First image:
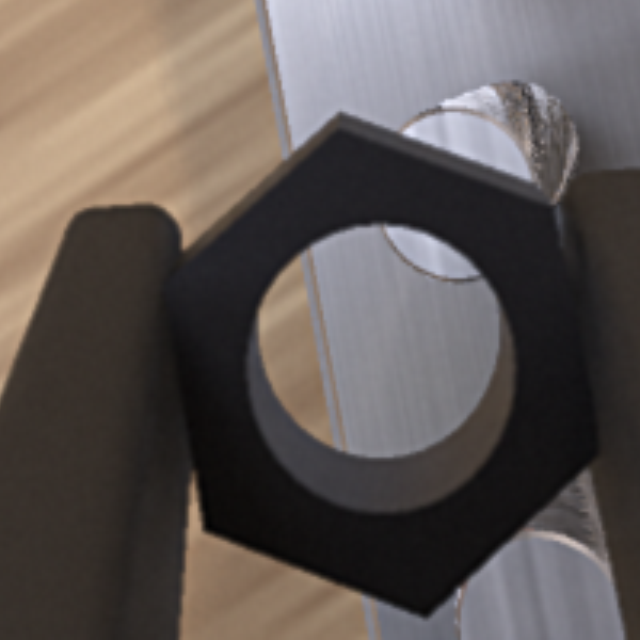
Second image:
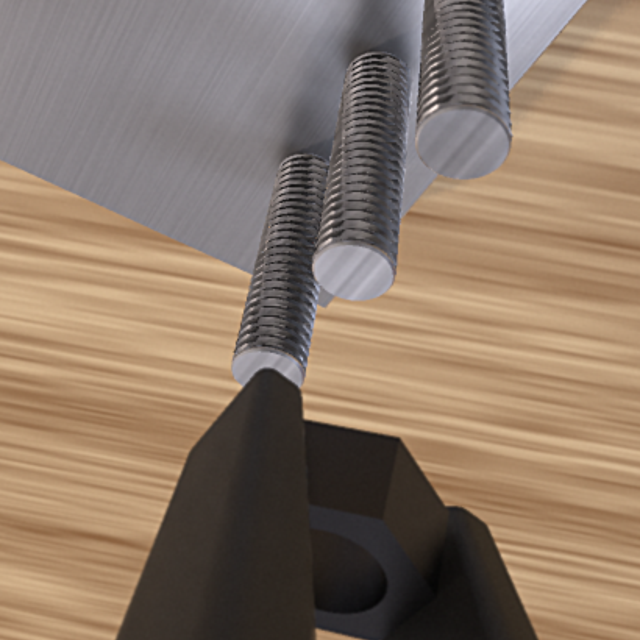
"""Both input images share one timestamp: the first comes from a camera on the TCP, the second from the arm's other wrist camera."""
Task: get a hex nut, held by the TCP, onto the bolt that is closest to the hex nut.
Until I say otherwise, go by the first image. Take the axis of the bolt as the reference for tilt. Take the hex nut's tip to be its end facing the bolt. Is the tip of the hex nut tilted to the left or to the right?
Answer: The tip is tilted to the left.
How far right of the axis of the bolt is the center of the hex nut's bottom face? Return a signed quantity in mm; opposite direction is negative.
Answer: -0.1
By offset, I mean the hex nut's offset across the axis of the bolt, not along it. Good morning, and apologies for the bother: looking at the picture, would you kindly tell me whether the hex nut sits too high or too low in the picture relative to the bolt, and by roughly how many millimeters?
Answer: Too low, by 3.1 mm
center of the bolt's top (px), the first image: (454, 194)
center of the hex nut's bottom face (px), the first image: (379, 327)
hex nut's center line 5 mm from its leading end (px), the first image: (380, 349)
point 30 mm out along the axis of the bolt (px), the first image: (372, 259)
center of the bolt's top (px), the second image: (353, 273)
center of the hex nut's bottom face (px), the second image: (346, 487)
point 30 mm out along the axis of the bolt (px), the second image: (321, 521)
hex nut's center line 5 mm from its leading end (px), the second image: (333, 535)
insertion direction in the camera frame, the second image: [0.13, -0.59, 0.80]
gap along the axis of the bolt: 27.8 mm
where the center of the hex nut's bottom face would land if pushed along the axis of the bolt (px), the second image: (371, 261)
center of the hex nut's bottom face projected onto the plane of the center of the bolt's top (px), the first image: (454, 250)
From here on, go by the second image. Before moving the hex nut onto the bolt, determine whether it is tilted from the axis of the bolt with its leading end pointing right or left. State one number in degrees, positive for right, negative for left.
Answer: 7
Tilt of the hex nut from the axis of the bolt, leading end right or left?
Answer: right
